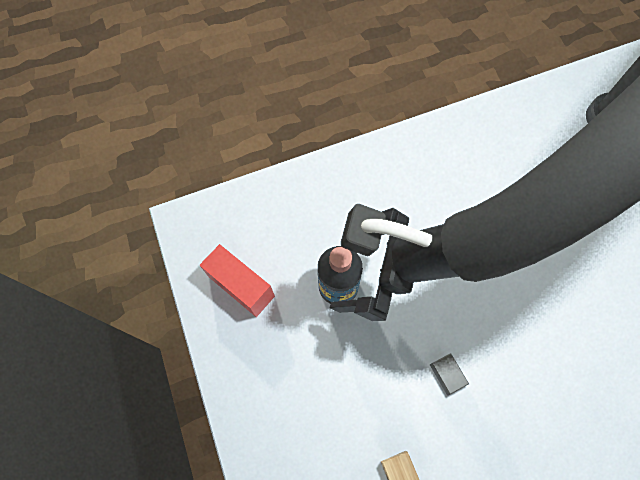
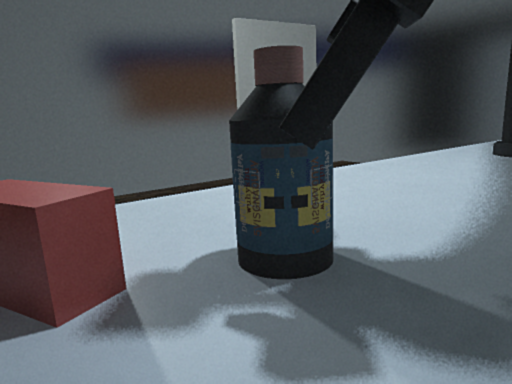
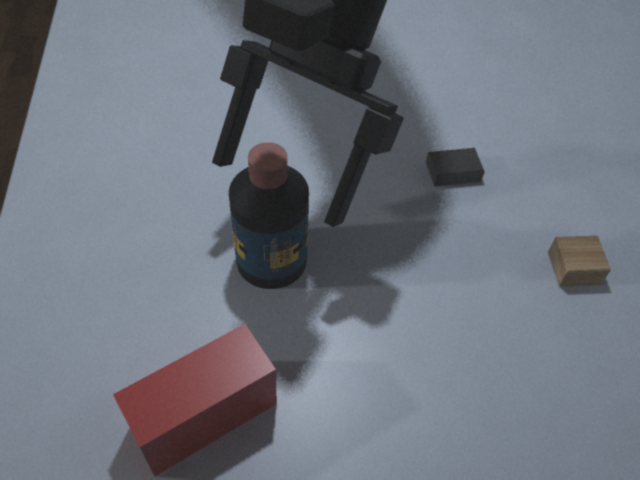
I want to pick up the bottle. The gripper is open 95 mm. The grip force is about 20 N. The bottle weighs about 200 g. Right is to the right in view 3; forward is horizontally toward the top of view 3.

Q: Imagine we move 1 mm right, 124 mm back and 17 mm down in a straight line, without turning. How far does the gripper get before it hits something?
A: About 31 mm
